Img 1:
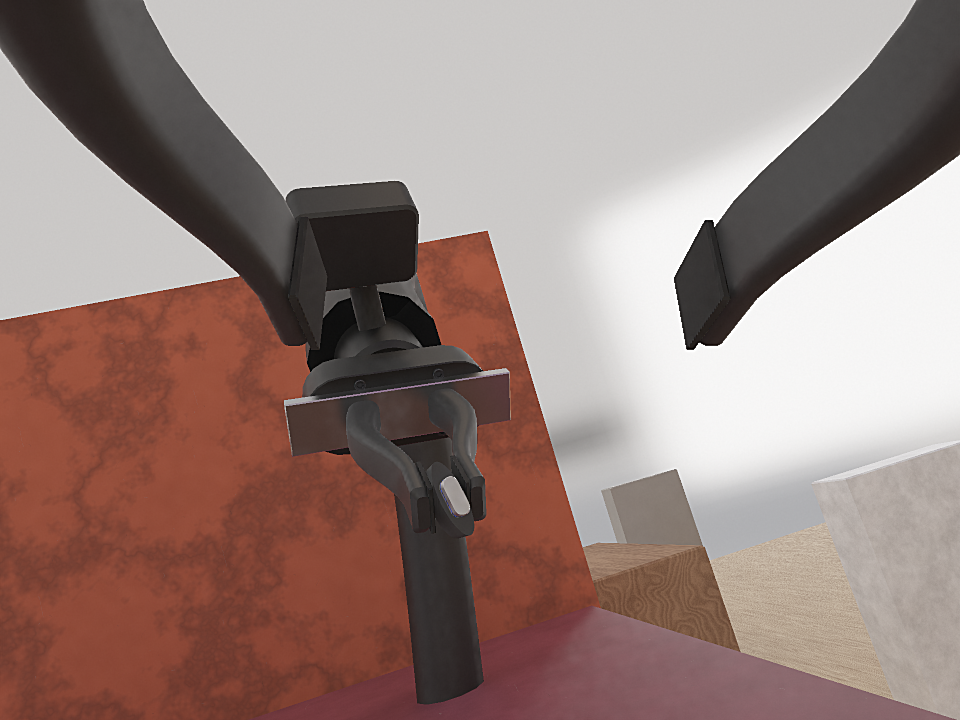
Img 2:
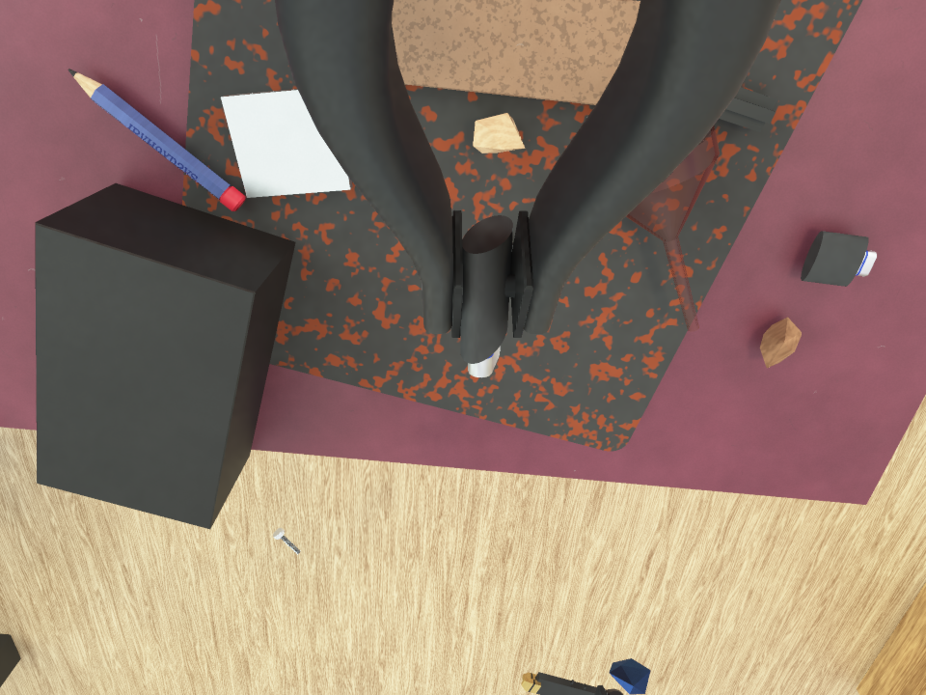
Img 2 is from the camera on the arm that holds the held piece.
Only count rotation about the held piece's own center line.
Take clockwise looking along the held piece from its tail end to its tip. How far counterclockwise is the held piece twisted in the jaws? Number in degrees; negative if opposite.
-16
